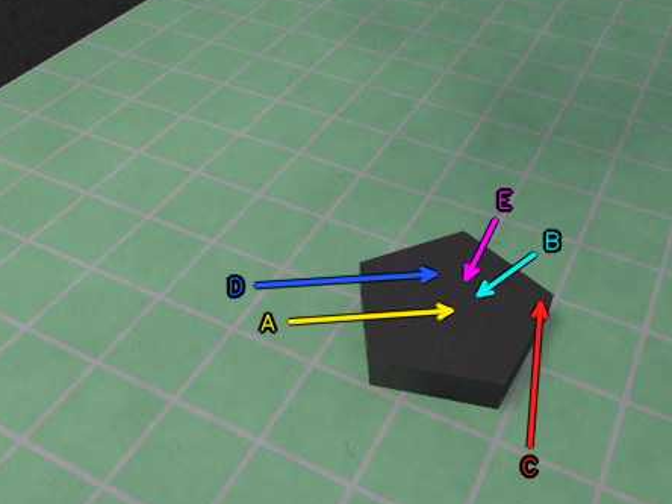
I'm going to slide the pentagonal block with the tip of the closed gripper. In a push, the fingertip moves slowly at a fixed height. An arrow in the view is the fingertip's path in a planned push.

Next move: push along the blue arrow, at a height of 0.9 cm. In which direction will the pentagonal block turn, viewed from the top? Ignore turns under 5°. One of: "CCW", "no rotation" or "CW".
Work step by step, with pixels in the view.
The push goes from (256, 285) to (434, 274).
In the view, it goes mostly right.
The center of mass is at (448, 315).
The push's line passes above the center of mass.
Pushing right, above the center of mass, turns it clockwise.
Answer: CW
